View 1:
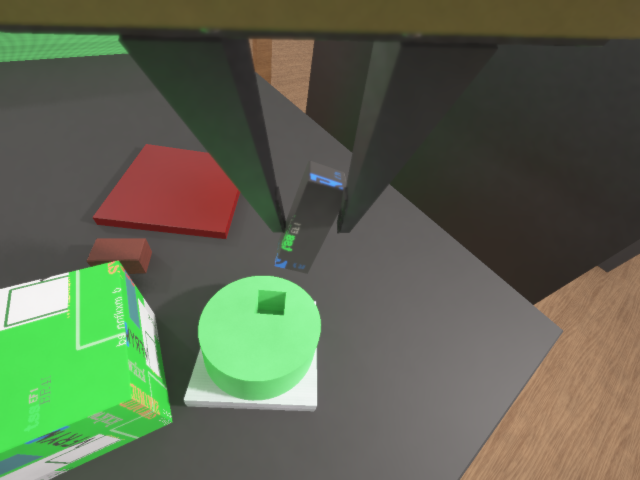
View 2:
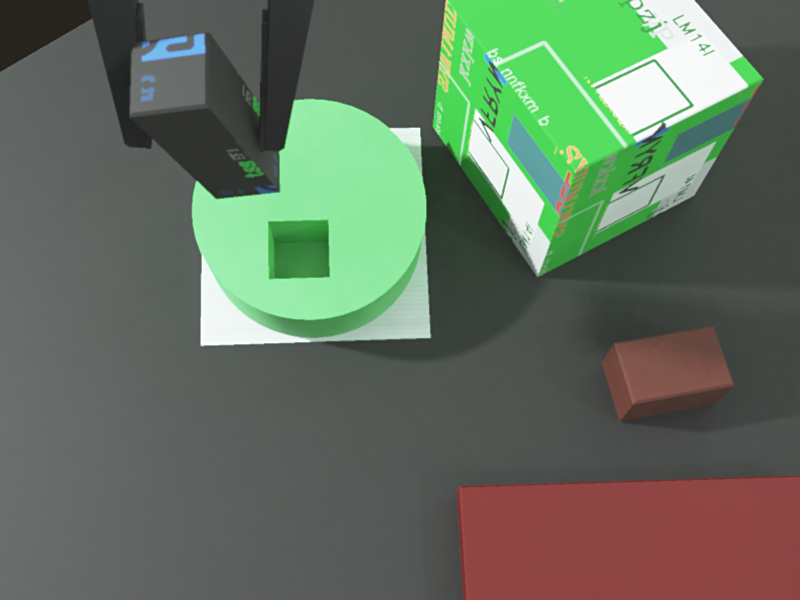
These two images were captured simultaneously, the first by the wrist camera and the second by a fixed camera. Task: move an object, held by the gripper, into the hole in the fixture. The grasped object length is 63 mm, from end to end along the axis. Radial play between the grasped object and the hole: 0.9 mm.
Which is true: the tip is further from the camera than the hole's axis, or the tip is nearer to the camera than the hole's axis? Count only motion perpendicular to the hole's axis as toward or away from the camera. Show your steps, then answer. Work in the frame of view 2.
View 2: tip at [248, 165], hole at [298, 249]
View 1: tip at [291, 258], hole at [270, 302]
Let g be the gap along the axis, d the offset away from view 2's camera, and s the offset to the right in view 2
s ≈ -9.4 mm
In view 2 it looks 29.1 mm out along the axis: 0.31 g + 0.95 d + 0.04 s = 29.1
In view 1 it looks 27.7 mm out along the axis: 0.6 g - 0.79 d - 0.14 s = 27.7
Solving: g = 59.3 mm, d = 11.7 mm
Answer: further

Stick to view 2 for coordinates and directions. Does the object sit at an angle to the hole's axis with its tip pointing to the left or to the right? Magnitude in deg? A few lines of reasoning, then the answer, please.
Tip at [248, 165]
50 mm back along its center line: [188, 96]
If it were straight, that would be at [226, 92]
The difference has a component of 37.8 px to the left
At about 3.78 px/mm, that's 37.8 / 3.78 = 10.0 mm
Its tail end leans asin(10.0 / 50) = 12° that way, so its tip points to the right
Answer: 12° right
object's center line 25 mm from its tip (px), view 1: [304, 230]
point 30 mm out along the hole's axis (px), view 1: [272, 277]
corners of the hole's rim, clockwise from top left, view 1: [258, 289], [286, 292], [284, 315], [253, 313]
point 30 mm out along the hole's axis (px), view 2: [292, 222]
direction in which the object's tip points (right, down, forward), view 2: [0.17, 0.24, 0.96]
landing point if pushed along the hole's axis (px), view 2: [267, 227]
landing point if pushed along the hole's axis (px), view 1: [284, 313]
